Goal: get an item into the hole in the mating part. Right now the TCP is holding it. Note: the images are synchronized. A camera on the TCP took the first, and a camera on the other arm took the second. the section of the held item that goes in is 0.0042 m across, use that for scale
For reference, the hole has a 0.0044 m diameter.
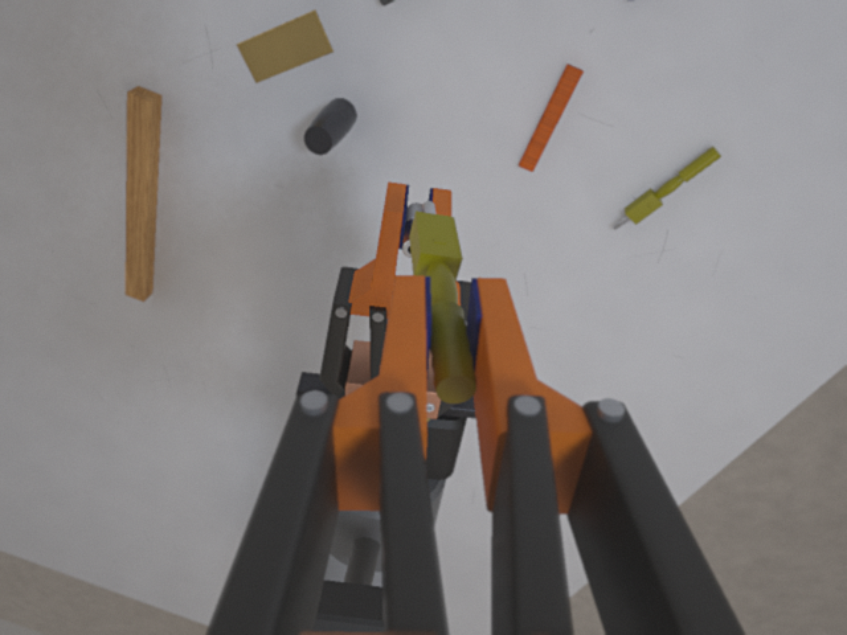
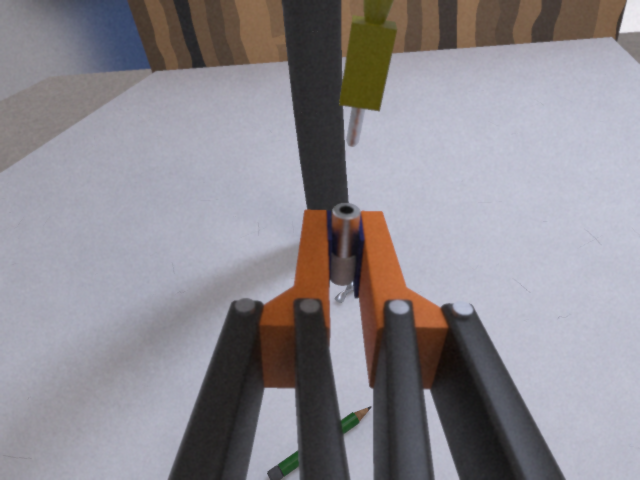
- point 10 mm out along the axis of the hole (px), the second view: (348, 180)

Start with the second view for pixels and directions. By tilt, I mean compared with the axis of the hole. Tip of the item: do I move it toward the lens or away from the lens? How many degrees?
Away from the lens, 2°
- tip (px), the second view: (351, 144)
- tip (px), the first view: (428, 204)
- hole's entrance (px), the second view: (346, 209)

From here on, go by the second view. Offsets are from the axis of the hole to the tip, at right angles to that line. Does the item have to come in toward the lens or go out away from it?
in

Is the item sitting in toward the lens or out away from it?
out

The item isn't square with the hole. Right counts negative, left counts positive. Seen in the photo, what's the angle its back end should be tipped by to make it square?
6°

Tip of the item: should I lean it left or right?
Right.
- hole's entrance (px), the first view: (413, 249)
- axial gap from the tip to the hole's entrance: 8.5 mm
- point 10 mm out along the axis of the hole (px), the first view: (412, 265)
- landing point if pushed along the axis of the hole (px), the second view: (350, 168)
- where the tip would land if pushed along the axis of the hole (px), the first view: (428, 191)
